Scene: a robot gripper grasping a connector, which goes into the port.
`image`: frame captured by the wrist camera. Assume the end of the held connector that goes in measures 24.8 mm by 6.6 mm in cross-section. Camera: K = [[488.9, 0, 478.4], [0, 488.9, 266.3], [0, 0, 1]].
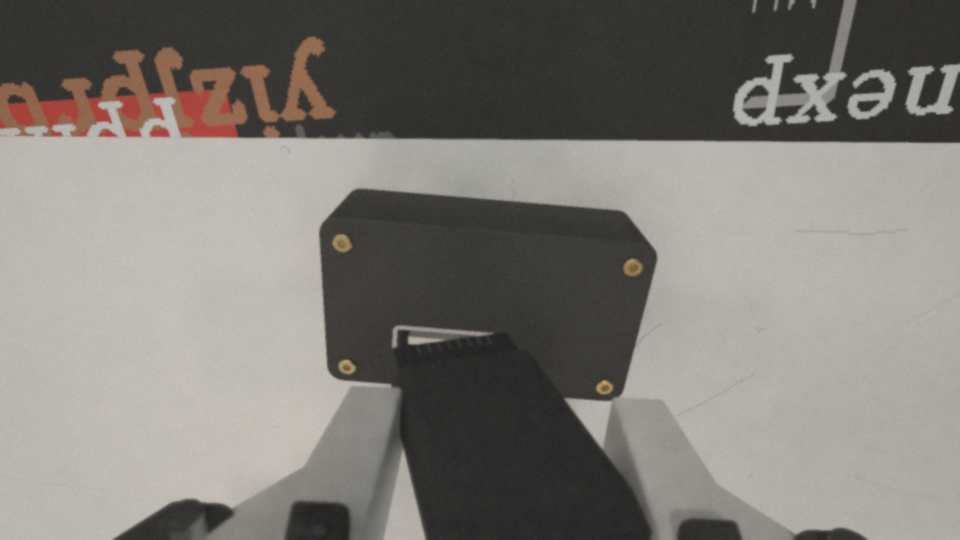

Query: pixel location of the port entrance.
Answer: [448, 345]

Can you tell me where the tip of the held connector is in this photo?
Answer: [451, 352]

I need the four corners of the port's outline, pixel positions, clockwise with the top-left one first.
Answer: [396, 328], [502, 337], [499, 361], [396, 353]

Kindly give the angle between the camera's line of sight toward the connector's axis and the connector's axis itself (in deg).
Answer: 35.3

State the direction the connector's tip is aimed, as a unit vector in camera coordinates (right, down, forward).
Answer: [-0.30, -0.37, 0.88]

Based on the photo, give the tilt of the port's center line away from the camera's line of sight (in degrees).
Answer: 34.2

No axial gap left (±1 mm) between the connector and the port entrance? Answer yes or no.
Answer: No

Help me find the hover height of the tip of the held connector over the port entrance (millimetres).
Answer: 13

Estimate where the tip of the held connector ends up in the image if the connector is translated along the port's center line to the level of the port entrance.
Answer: [455, 320]

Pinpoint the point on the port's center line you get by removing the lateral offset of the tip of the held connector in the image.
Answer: [444, 379]

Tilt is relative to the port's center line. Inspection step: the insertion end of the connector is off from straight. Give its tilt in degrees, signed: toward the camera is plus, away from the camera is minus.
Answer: -4.4°

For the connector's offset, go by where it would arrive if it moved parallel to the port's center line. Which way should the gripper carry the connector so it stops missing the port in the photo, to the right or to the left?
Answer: It should carry it to the left.

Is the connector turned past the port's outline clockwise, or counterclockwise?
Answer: counterclockwise

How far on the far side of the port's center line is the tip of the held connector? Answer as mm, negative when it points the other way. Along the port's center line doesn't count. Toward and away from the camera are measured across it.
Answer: -7

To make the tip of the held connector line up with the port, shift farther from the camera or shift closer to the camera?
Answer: Farther

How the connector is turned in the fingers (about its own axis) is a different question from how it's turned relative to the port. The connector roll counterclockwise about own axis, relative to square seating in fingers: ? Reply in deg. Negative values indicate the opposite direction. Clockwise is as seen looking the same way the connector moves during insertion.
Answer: 0.4
